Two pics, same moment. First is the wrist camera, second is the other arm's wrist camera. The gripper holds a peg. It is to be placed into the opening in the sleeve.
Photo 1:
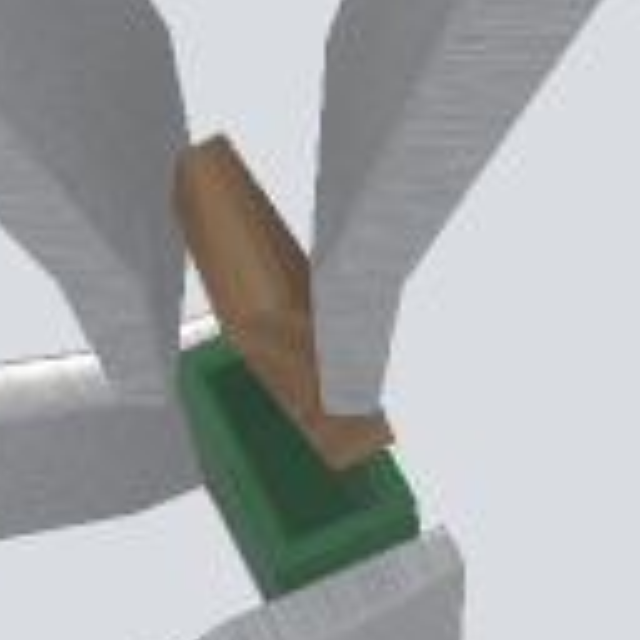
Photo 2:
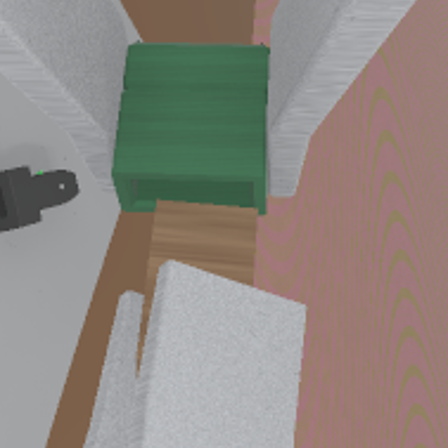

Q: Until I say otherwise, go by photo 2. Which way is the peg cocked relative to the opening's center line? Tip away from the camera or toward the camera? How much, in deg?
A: away, 13°
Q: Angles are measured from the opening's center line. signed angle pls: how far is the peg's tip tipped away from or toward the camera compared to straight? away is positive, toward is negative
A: +13°
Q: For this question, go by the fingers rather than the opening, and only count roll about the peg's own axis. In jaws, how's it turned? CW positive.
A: -24°
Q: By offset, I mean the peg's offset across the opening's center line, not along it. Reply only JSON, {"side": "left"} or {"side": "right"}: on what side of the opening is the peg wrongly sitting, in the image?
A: {"side": "right"}
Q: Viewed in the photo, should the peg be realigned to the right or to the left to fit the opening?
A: Left
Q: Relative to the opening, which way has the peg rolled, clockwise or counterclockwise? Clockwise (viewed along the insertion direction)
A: clockwise
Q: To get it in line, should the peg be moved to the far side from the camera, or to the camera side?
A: To the camera side, 4.7 mm.
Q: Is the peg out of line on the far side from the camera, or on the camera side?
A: On the far side from the camera, 4.7 mm.
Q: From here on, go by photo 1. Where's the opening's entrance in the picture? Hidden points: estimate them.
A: (290, 430)
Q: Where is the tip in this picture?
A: (333, 380)
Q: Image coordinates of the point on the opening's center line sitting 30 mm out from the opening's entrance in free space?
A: (246, 226)
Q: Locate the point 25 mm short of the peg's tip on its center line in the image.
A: (233, 245)
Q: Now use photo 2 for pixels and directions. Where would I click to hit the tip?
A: (206, 215)
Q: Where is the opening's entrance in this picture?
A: (190, 194)
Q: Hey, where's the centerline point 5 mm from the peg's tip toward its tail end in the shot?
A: (204, 241)
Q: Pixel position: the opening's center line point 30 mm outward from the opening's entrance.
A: (176, 390)
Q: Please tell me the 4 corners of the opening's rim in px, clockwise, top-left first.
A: (129, 181), (248, 184), (249, 208), (135, 204)
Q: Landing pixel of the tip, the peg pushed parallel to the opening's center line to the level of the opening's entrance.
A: (207, 210)
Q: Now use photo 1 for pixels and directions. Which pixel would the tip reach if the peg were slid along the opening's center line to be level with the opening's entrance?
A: (334, 385)
